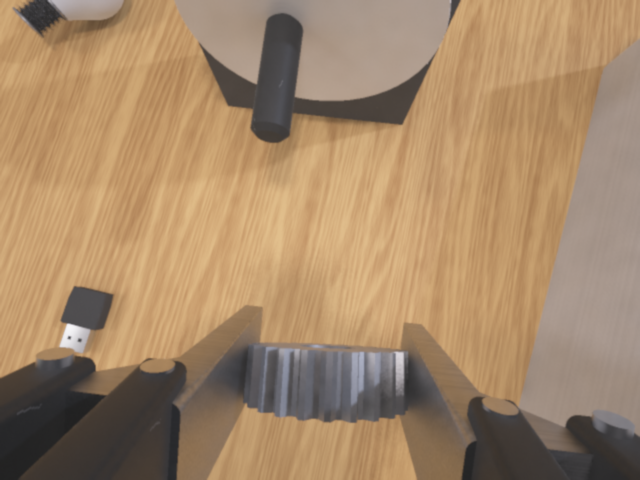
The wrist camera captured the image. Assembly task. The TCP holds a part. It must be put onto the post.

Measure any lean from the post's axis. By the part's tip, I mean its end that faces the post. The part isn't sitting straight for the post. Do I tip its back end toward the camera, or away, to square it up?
Away
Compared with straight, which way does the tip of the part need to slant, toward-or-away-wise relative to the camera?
Toward the camera
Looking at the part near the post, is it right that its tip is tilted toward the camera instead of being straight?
No
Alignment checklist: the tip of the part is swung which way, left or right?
left
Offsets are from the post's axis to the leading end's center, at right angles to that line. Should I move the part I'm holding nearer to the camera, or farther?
I should move it farther.
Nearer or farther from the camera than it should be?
nearer
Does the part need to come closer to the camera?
No.
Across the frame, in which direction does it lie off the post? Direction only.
right
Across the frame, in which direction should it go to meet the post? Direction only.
left
